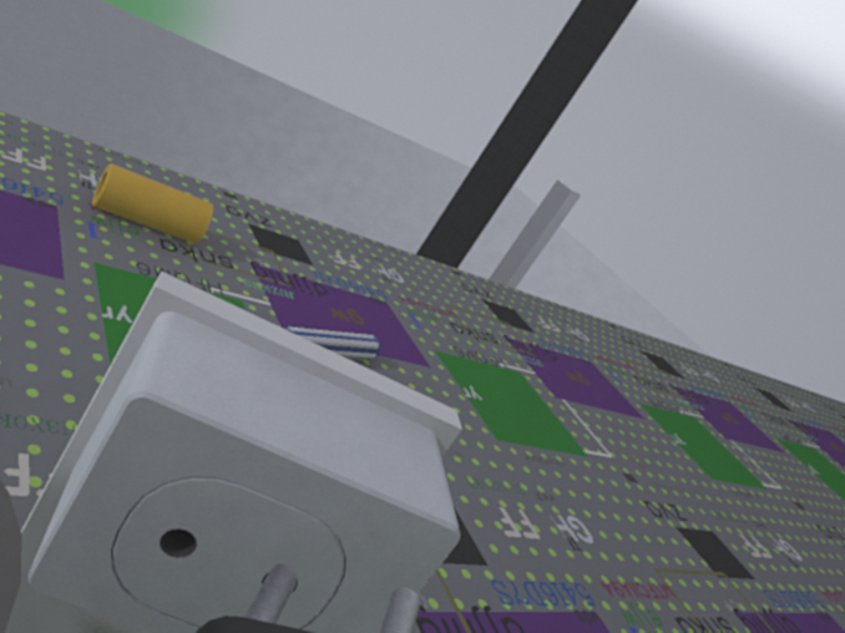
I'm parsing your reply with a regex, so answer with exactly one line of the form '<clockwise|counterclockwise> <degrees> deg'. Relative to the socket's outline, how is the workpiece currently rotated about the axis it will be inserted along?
counterclockwise 30.9 deg
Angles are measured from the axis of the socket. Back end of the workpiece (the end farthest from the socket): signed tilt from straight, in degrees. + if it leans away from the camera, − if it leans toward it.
-9.4°
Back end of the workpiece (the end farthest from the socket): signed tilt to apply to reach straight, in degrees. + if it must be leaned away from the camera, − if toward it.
9.4°
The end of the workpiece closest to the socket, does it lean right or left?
It leans right.
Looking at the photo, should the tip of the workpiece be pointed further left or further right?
It should be pointed further left.
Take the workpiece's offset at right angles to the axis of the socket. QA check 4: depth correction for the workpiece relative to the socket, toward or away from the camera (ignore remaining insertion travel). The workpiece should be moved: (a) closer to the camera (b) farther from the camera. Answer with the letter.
b
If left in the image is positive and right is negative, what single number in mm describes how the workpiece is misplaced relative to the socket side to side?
-18.2 mm
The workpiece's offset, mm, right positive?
18.2 mm
